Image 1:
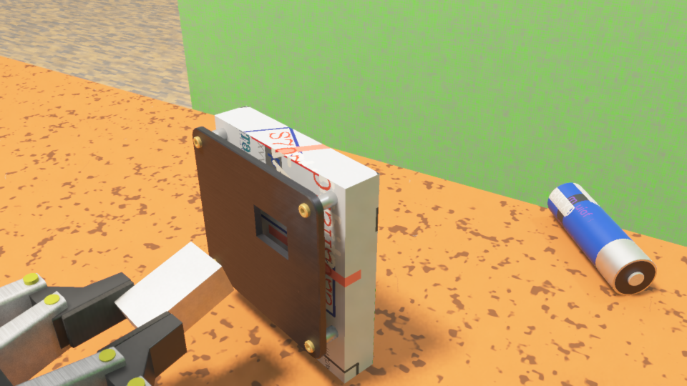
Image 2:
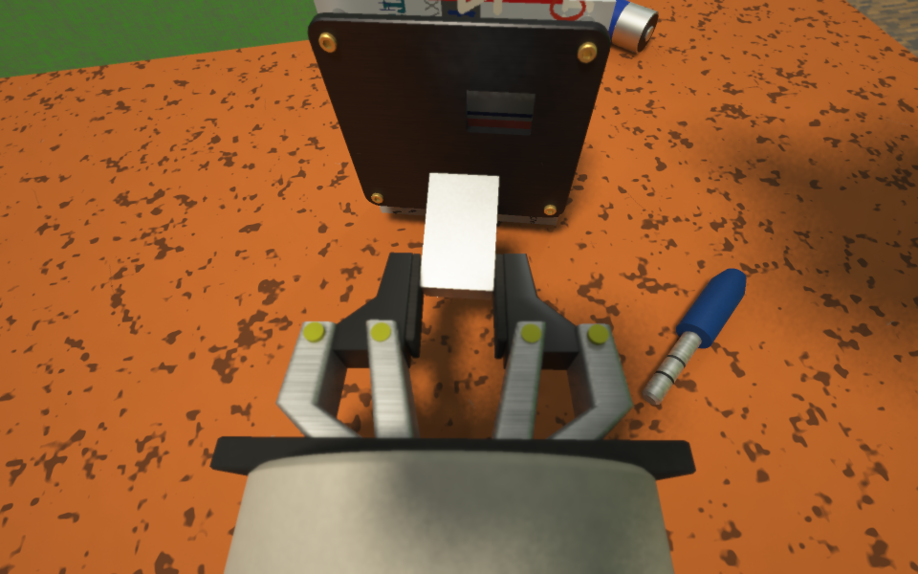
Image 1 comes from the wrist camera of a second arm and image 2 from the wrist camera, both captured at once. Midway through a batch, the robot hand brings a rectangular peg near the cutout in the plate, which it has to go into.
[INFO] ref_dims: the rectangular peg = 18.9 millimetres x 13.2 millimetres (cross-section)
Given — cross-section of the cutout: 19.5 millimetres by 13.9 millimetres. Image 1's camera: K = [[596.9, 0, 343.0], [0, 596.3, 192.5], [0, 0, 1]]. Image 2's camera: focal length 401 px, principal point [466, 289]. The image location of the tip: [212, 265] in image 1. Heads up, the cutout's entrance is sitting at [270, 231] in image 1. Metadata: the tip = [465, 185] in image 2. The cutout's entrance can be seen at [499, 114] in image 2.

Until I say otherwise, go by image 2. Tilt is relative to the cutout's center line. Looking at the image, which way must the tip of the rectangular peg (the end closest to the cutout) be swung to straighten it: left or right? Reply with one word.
right
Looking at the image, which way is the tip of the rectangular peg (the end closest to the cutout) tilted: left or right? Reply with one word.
left
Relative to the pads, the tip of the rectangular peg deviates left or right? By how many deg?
right, 3°
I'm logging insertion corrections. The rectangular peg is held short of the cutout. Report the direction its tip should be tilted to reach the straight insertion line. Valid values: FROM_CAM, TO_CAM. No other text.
FROM_CAM
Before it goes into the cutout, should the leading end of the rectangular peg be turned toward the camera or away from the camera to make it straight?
away
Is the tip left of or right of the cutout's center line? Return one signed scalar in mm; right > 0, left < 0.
-7
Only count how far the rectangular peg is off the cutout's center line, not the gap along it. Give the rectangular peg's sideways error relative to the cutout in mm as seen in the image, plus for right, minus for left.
-7 mm
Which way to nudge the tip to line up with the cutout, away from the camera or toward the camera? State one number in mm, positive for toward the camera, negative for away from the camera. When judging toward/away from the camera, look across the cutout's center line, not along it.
10
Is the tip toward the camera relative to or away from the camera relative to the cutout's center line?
away
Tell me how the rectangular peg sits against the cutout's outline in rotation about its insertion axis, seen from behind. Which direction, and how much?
Clockwise, 2 degrees
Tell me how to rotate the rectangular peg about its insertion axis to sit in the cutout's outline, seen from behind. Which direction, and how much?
Counterclockwise, 2 degrees
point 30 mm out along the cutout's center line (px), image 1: [194, 266]
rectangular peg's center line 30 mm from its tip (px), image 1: [140, 324]
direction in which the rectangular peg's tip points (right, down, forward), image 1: [0.69, -0.59, 0.42]
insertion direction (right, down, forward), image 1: [0.75, -0.34, 0.57]
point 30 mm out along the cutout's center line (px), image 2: [490, 191]
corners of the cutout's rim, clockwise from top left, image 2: [465, 90], [536, 93], [530, 135], [466, 132]
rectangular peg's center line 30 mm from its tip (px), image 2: [457, 287]
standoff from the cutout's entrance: 20 mm
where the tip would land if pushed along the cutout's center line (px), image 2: [472, 138]
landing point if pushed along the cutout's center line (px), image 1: [259, 243]
